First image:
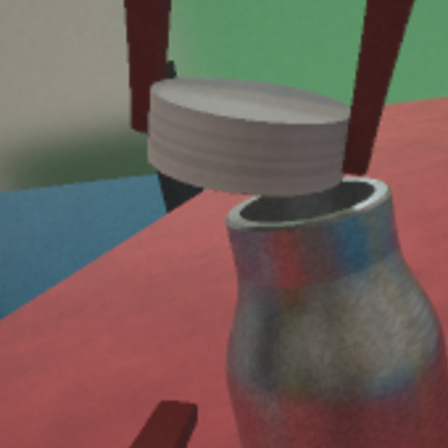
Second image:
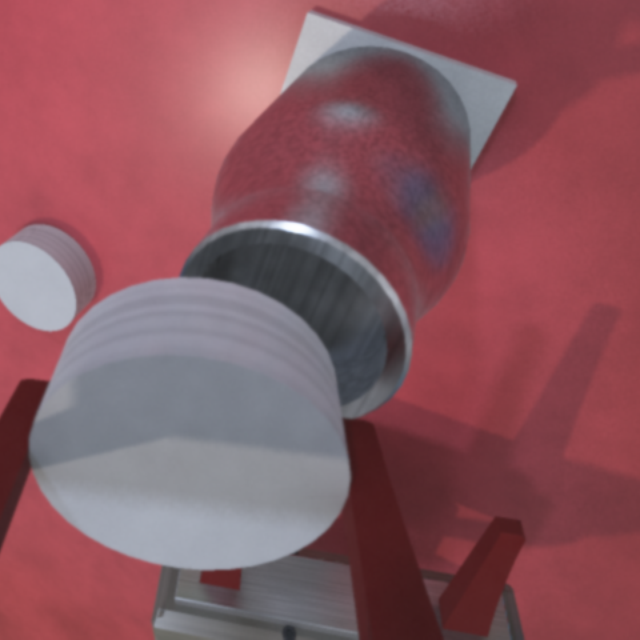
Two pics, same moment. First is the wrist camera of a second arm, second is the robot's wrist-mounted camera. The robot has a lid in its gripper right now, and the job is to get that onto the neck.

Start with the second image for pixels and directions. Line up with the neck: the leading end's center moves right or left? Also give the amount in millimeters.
right, 10.7 mm
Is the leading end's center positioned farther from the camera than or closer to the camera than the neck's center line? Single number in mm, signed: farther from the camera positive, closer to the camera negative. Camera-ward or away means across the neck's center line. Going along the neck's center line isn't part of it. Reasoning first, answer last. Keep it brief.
The second image: leading end at (196, 387), neck at (283, 330)
The first image: leading end at (249, 162), neck at (308, 199)
Let g be the gap along the axis, d the offset away from the second image's camera, and s the offset to the right in the second image
s ≈ -10.7 mm
In the second image it looks 18.1 mm out along the axis: 0.66 g + 0.75 d + 0.05 s = 18.1
In the first image it looks 13.8 mm out along the axis: 0.97 g - 0.21 d - 0.13 s = 13.8
Solving: g = 15.3 mm, d = 11.4 mm
Final answer: 11.4
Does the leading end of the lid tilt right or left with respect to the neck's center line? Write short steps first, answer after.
Leading end at (196, 387)
10 mm back along its center line: (191, 429)
If it were straight, that would be at (175, 424)
The difference has a component of 16.5 px right
At about 5.37 px/mm, that's 16.5 / 5.37 = 3.1 mm
Its back end leans asin(3.1 / 10) = 18° that way, so its leading end points left
Final answer: left
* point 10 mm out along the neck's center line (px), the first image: (302, 168)
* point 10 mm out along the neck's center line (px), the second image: (270, 361)
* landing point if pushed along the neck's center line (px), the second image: (223, 340)
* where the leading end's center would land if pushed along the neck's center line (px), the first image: (259, 212)
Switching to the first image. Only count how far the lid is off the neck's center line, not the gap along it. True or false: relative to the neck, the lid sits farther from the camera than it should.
False
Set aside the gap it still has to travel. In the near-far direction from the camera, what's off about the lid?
It's too near the camera.
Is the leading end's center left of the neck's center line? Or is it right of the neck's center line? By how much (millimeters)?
left, 15.1 mm
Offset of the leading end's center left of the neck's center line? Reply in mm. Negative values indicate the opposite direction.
15.1
